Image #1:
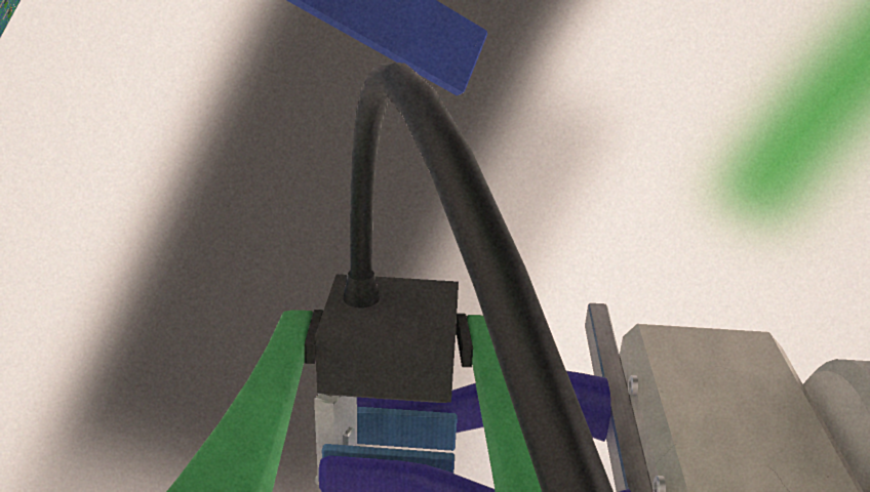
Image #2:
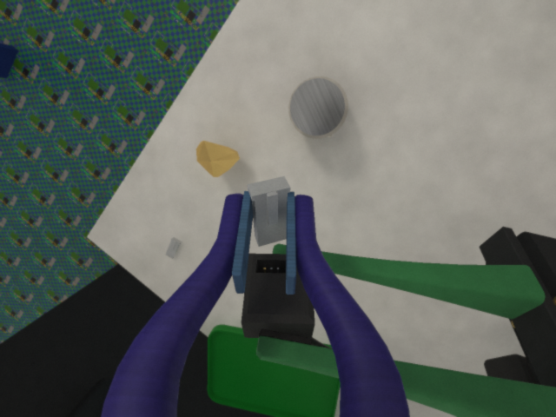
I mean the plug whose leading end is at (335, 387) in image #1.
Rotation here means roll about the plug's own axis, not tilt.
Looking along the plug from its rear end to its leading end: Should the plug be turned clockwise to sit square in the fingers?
yes
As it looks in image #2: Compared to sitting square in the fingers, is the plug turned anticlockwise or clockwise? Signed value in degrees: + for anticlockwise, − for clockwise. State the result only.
20
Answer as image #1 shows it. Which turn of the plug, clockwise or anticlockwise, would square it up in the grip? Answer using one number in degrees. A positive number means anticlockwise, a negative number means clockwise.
20
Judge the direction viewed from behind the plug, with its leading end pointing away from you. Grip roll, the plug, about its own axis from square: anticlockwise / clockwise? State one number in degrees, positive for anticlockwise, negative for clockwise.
20
